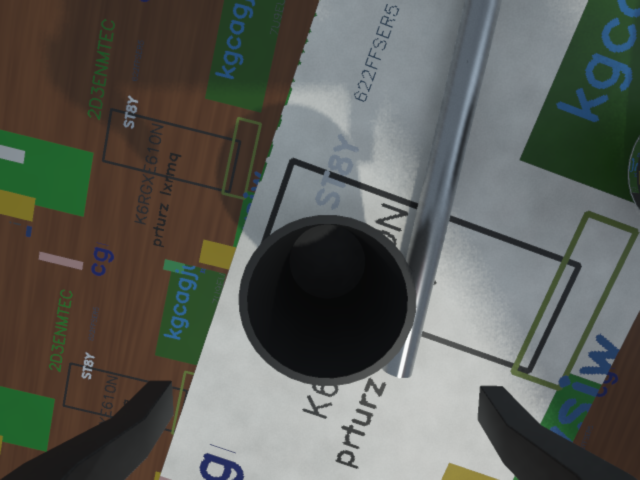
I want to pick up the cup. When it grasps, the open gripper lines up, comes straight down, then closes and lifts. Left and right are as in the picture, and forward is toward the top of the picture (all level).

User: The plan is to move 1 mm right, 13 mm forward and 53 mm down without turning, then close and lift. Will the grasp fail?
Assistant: No.

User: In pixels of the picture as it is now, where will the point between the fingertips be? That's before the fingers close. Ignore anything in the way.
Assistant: [329, 306]

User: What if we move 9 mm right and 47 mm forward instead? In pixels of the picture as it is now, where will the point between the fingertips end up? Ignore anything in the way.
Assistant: [358, 249]

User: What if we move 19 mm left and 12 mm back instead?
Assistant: [262, 436]
